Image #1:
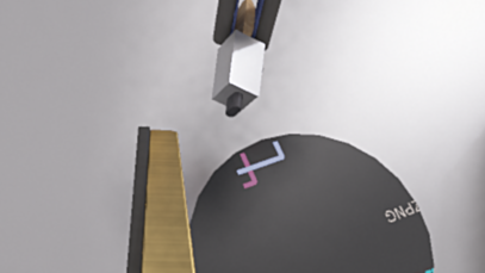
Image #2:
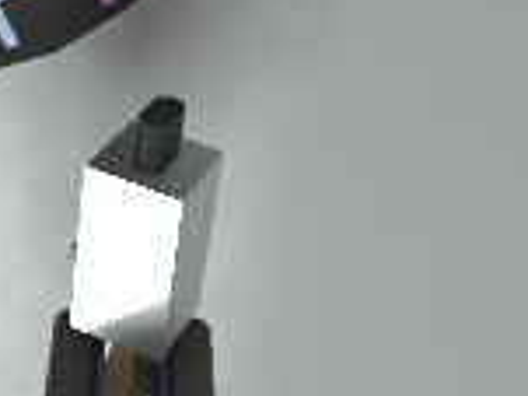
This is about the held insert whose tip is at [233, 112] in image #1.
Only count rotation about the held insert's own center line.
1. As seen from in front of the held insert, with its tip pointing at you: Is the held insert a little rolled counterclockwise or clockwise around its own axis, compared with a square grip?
clockwise
